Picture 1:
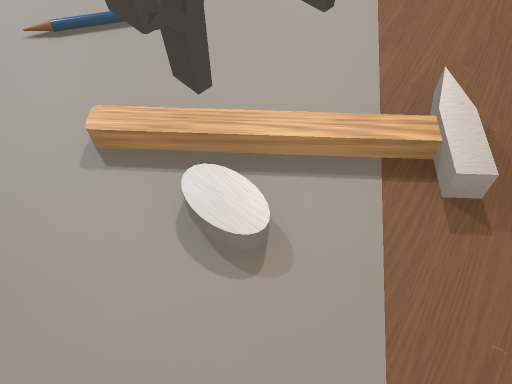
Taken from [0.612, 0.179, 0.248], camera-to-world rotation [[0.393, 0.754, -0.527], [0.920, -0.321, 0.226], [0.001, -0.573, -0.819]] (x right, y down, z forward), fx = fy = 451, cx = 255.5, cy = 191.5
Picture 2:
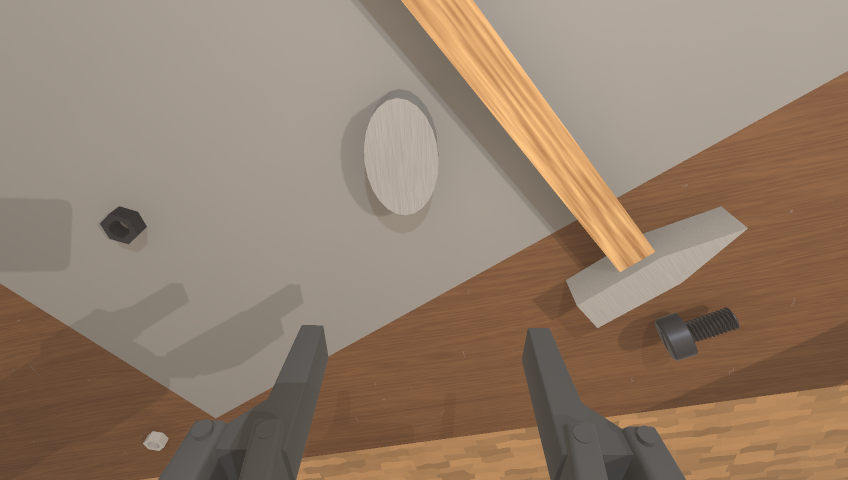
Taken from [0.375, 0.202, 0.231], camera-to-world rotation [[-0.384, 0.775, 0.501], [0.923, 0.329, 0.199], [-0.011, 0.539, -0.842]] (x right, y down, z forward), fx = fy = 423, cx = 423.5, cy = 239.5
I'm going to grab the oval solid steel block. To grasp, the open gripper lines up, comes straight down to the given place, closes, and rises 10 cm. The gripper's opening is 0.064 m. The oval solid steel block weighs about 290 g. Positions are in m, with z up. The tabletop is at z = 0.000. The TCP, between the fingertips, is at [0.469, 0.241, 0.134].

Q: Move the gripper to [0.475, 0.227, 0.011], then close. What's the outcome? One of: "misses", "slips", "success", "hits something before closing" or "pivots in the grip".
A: success

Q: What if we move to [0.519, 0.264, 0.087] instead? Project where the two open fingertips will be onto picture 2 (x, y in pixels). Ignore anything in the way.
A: [364, 350] and [496, 352]

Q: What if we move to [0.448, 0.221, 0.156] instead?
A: [251, 327] and [512, 331]

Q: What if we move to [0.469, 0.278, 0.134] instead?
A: [430, 372] and [619, 375]

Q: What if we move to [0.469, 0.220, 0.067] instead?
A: [311, 217] and [454, 218]
